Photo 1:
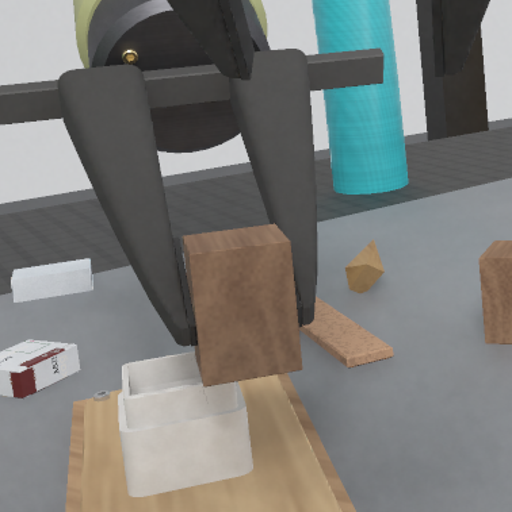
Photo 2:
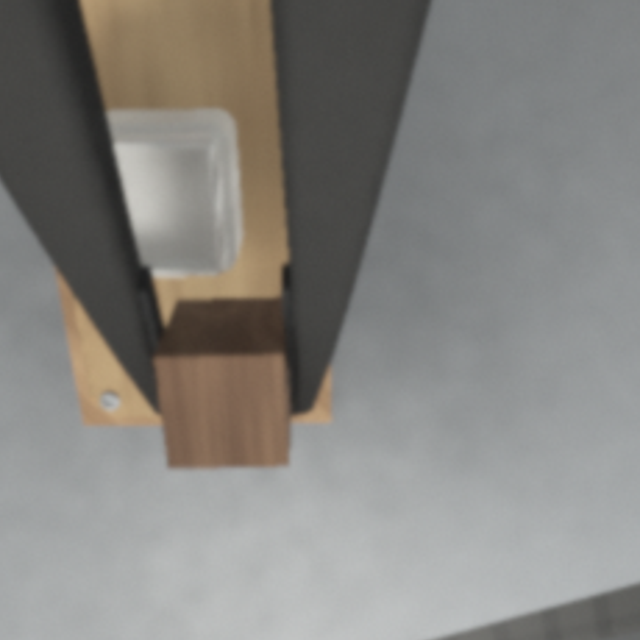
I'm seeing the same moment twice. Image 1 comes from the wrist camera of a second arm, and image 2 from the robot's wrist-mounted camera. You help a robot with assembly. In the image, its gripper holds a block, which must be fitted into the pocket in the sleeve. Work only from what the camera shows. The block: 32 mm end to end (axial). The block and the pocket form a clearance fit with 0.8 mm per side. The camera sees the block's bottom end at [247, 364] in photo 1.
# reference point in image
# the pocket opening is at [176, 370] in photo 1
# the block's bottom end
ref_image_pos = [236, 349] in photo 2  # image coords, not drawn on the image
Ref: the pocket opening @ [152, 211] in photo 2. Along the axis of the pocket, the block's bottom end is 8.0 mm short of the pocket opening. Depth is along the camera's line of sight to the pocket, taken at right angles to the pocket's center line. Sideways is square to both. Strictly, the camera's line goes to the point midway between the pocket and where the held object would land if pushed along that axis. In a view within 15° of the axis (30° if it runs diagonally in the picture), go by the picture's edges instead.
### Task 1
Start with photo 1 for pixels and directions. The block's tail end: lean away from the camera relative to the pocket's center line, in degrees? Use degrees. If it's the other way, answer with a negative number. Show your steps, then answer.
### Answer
If it were straight, the block would be seen about 71° from end-on
It's seen about 72° from end-on
Its tail end leans 72 - 71 = 1° away from the camera, so its leading end points toward the camera
Final answer: 1
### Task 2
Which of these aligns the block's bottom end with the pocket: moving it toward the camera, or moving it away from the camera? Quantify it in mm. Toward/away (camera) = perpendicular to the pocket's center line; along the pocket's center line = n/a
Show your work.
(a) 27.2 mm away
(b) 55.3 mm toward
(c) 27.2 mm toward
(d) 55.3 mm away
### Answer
Photo 1: leading end at [247, 364], pocket at [176, 370]
Photo 2: leading end at [236, 349], pocket at [152, 211]
Let g be the gap along the axis, d the offset away from photo 1's camera, and s the offset to the right in photo 1
s ≈ 18.0 mm
In photo 1 it looks -1.5 mm out along the axis: 0.95 g + 0.33 d - 0.01 s = -1.5
In photo 2 it looks 14.0 mm out along the axis: 0.31 g - 0.78 d - 0.54 s = 14.0
Solving: g = 8.1 mm, d = -27.2 mm
Final answer: a
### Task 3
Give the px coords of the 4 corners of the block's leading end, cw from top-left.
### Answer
[195, 358], [287, 343], [302, 370], [203, 387]
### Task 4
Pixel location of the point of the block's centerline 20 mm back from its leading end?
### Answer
[239, 286]
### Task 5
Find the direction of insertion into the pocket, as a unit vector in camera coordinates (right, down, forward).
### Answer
[0.08, 0.98, 0.16]
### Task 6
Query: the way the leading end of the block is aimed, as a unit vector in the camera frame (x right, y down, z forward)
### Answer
[0.07, 0.99, 0.13]
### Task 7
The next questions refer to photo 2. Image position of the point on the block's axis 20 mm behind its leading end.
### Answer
[229, 386]
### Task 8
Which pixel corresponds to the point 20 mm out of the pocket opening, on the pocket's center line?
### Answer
[134, 239]
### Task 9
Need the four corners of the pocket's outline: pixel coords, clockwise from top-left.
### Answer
[83, 150], [206, 148], [216, 269], [101, 270]
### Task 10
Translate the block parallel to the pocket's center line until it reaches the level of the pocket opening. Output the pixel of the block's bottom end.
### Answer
[239, 335]
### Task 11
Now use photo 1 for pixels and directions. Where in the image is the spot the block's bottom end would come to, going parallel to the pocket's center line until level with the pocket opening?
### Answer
[251, 394]
